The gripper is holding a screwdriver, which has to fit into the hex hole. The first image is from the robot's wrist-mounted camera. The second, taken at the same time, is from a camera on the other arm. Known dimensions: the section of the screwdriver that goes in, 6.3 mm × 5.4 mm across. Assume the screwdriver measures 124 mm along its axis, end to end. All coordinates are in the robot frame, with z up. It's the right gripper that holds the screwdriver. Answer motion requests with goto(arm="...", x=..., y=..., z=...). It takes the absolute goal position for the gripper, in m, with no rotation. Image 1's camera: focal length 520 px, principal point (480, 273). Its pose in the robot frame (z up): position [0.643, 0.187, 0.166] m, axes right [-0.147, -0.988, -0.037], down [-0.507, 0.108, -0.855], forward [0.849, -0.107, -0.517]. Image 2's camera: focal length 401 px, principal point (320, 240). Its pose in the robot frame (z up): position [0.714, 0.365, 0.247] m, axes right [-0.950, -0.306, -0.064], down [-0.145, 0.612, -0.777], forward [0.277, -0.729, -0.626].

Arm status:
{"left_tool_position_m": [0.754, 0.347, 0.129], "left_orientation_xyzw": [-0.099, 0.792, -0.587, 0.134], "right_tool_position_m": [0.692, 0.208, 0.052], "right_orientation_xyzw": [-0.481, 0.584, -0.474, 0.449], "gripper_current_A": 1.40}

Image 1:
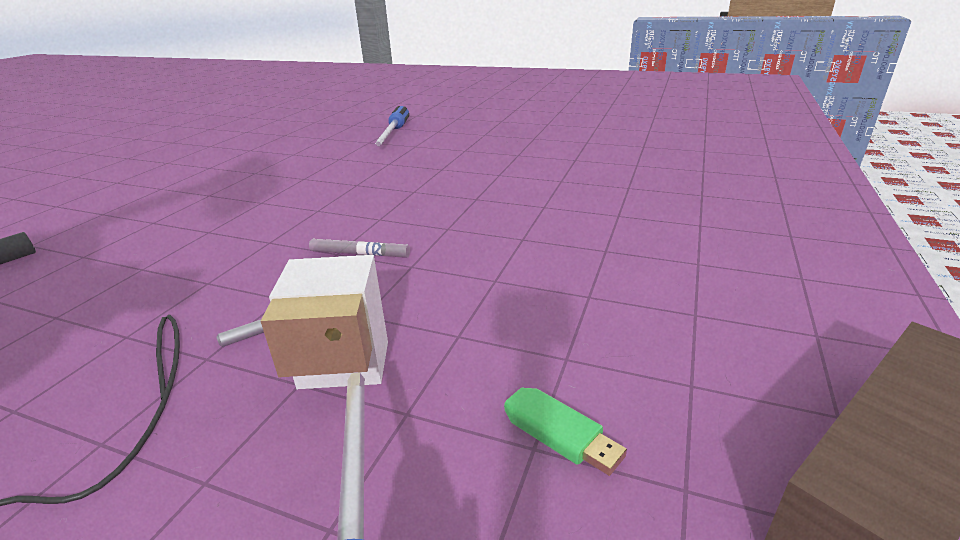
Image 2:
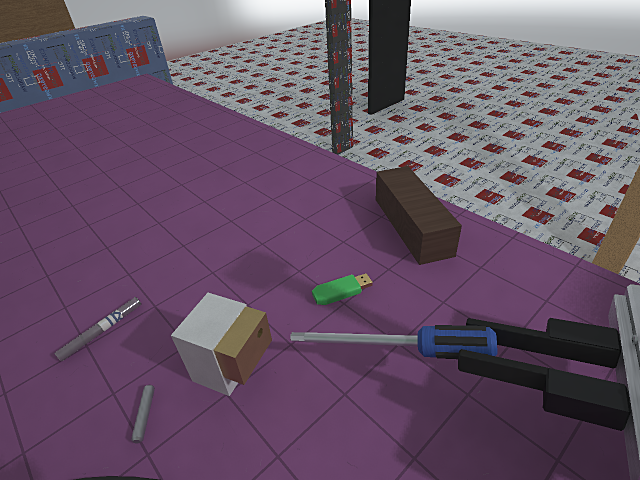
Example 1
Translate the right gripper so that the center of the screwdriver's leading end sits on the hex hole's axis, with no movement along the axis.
goto(arm="right", x=0.693, y=0.218, z=0.061)
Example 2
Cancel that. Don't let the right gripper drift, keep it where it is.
goto(arm="right", x=0.692, y=0.208, z=0.052)
